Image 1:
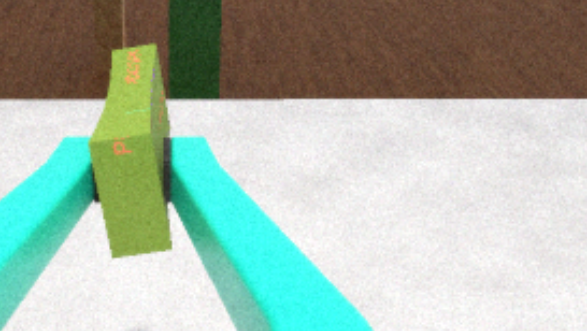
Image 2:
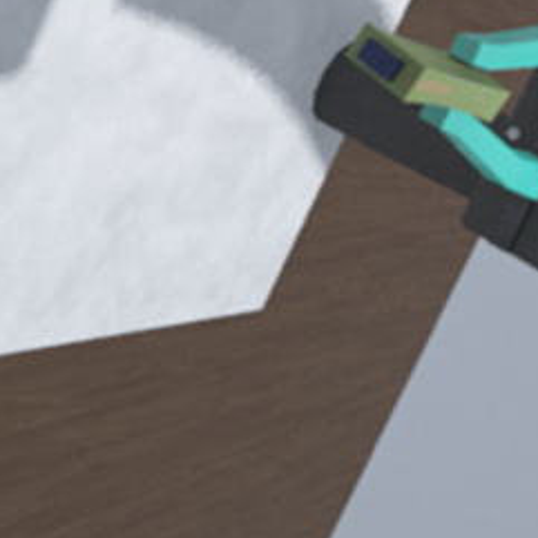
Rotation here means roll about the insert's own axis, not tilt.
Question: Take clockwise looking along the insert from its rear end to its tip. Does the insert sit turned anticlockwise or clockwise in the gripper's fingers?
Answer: Anticlockwise
